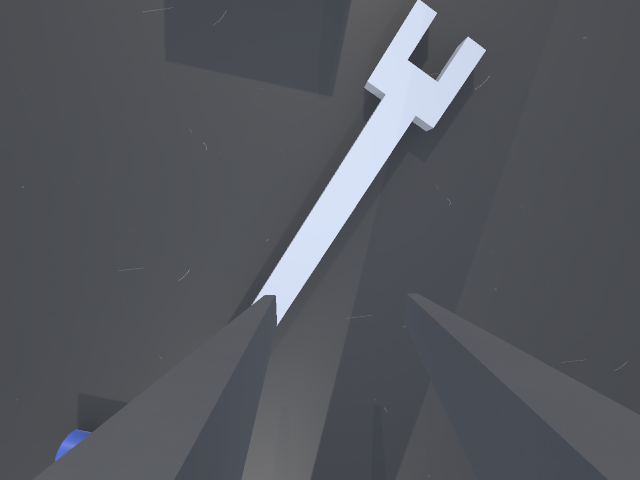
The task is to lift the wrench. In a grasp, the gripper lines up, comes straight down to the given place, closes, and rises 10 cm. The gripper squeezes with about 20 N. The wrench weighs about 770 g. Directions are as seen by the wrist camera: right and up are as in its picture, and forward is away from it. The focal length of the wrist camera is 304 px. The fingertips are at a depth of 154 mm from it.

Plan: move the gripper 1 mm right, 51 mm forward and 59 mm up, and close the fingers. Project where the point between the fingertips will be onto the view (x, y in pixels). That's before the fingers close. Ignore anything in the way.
(336, 204)

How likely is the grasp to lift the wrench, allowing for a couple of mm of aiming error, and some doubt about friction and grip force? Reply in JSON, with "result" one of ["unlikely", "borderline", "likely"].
{"result": "unlikely"}

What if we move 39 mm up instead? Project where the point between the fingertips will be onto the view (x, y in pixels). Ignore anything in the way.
(340, 232)

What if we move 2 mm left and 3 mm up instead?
(335, 303)
